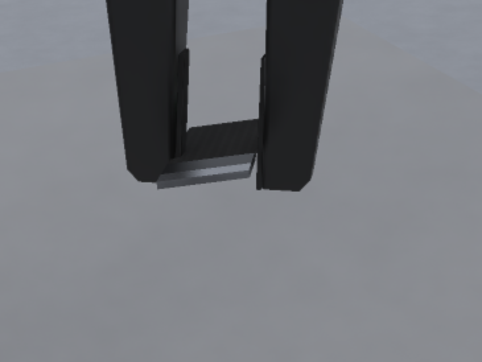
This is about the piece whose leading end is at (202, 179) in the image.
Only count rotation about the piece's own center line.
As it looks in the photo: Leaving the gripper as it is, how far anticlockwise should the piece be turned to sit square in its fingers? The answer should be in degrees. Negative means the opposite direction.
-10
